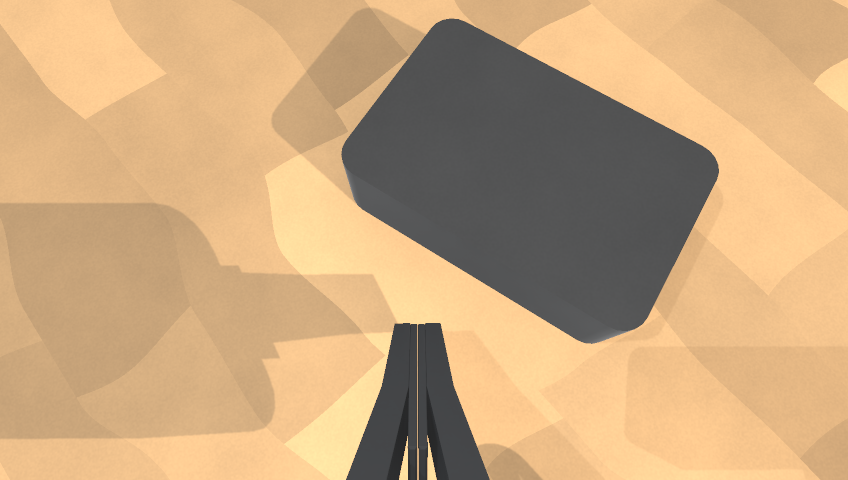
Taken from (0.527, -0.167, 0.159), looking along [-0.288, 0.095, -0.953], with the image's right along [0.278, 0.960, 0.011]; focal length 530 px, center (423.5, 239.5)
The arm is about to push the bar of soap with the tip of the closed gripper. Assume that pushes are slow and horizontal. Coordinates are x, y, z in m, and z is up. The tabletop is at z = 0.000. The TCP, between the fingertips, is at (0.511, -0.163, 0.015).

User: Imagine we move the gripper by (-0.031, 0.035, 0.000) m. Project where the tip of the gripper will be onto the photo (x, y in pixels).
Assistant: (503, 205)

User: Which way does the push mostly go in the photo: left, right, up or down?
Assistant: up

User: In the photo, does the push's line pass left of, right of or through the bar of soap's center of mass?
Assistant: Through it

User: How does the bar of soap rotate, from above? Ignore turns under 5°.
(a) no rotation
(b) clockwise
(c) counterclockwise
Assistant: a
